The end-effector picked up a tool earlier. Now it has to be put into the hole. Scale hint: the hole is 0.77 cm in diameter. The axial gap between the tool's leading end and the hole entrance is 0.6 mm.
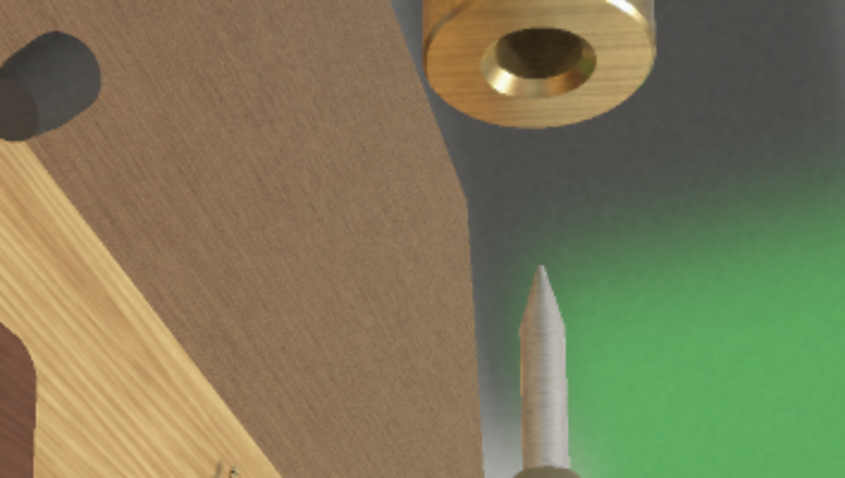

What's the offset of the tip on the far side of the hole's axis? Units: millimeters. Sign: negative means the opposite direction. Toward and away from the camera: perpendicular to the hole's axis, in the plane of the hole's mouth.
+37

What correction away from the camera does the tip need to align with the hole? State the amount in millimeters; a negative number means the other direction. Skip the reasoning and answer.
-37

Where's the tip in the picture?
[540, 266]

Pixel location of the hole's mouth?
[538, 64]

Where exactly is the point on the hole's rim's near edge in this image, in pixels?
[537, 36]

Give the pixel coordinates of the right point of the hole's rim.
[583, 62]

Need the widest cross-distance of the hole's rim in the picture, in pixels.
89 px

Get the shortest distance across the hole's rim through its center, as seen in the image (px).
54 px

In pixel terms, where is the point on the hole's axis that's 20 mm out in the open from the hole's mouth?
[543, 276]

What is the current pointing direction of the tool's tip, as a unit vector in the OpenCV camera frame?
[-0.01, -0.96, 0.26]

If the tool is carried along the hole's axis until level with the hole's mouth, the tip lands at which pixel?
[540, 262]

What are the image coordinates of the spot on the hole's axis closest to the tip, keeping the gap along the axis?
[538, 70]
